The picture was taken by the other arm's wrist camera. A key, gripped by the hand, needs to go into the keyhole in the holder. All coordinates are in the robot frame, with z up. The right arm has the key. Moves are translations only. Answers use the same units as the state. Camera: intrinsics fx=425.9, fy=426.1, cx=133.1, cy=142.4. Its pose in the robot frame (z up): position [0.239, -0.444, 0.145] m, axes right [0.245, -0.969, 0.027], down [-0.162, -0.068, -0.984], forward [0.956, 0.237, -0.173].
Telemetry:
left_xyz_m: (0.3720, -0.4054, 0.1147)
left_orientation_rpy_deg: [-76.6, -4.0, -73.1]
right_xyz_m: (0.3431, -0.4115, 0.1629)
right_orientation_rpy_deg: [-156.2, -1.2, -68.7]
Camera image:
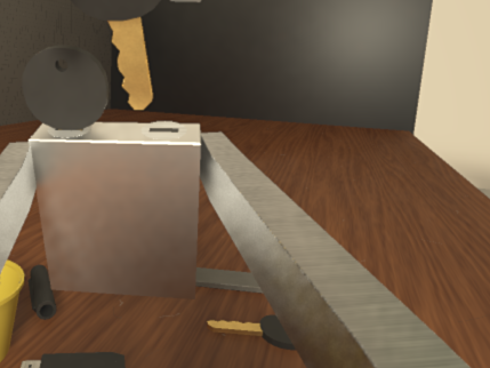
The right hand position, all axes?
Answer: (0.3431, -0.4115, 0.1629)
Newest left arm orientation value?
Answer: [-76.6, -4.0, -73.1]
